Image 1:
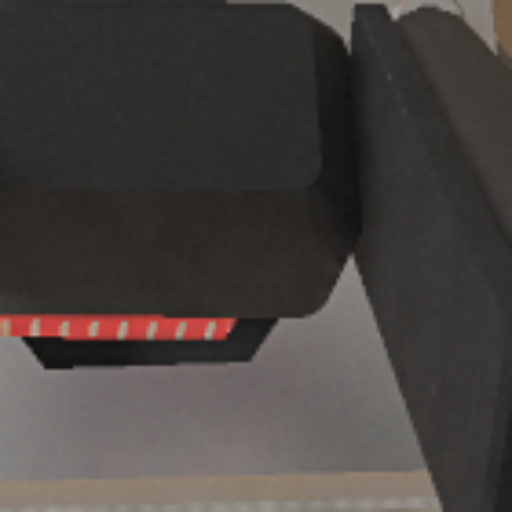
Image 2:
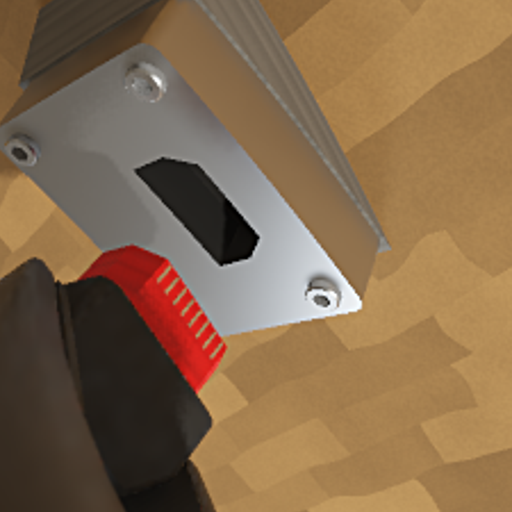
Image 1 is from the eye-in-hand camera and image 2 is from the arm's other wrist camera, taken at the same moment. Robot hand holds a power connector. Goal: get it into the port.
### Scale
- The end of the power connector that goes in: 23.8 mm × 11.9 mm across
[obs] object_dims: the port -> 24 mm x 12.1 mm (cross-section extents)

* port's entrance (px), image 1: (144, 294)
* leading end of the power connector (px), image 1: (104, 260)
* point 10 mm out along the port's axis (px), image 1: (133, 263)
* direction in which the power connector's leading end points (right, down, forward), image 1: [-0.01, 0.42, 0.91]
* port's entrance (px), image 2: (203, 210)
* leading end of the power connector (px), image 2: (172, 307)
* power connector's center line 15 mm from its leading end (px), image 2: (115, 374)
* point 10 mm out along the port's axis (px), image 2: (182, 253)
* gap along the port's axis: 21.3 mm
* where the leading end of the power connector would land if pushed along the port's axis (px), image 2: (219, 211)
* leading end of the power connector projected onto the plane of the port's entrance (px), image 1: (132, 327)
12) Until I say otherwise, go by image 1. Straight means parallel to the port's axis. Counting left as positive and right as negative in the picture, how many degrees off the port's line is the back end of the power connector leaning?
-10°
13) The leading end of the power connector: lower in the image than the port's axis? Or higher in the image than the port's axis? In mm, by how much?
2.8 mm lower
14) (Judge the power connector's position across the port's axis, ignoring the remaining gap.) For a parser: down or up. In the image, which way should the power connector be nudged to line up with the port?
up
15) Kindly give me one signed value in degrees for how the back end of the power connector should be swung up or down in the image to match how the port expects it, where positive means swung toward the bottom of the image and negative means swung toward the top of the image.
+5°
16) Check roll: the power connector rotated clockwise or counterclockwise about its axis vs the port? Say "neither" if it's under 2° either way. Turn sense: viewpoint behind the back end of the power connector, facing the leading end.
neither
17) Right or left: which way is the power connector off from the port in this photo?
It's off to the left.
